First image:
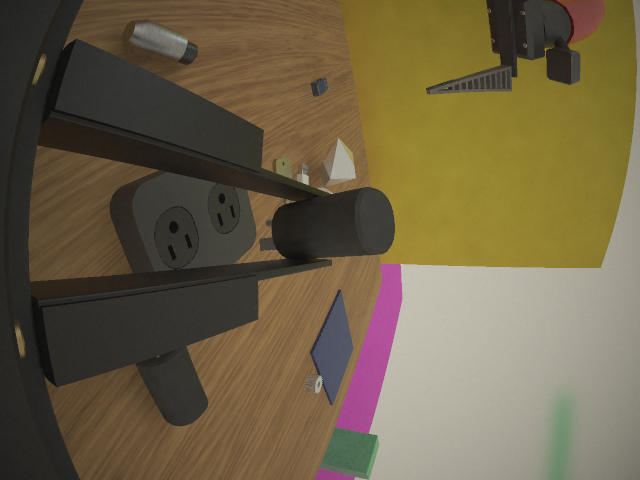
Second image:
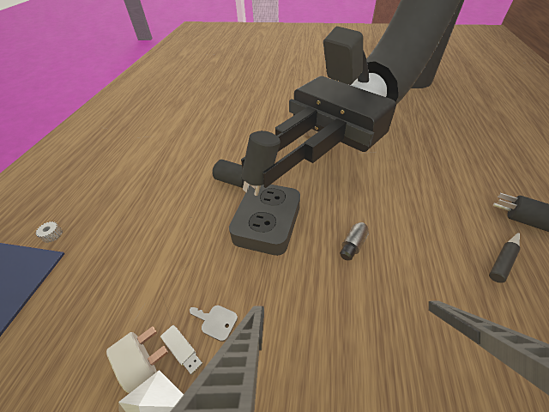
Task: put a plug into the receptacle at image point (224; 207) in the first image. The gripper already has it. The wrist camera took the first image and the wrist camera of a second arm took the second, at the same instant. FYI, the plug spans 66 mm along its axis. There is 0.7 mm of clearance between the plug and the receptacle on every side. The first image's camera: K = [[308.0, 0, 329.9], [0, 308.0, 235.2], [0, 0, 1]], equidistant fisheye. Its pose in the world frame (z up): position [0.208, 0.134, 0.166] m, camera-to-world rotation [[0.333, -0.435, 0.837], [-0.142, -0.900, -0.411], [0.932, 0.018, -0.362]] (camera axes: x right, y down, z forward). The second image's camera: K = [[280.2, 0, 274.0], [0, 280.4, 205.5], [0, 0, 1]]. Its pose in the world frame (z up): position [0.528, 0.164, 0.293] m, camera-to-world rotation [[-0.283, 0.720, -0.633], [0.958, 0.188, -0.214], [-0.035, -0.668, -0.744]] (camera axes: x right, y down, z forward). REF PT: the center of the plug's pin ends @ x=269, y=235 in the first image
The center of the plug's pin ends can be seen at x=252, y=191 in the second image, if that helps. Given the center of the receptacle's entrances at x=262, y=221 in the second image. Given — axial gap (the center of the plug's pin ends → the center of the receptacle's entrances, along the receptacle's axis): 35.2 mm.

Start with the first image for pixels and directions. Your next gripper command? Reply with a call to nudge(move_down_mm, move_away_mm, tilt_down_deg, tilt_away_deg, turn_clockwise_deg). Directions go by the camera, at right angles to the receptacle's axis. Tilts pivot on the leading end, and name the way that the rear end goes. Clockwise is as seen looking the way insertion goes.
nudge(-15.6, 4.9, 7, 17, -27)
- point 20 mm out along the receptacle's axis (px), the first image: x=251, y=206
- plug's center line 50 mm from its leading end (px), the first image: x=347, y=224
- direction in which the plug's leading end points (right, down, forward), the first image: [-0.78, 0.09, 0.61]
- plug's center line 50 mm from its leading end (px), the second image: x=262, y=151
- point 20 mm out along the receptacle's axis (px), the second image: x=261, y=210
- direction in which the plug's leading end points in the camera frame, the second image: [-0.24, 0.75, 0.62]
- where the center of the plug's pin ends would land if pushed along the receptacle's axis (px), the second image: x=255, y=212
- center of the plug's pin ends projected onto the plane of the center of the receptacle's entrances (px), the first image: x=219, y=234
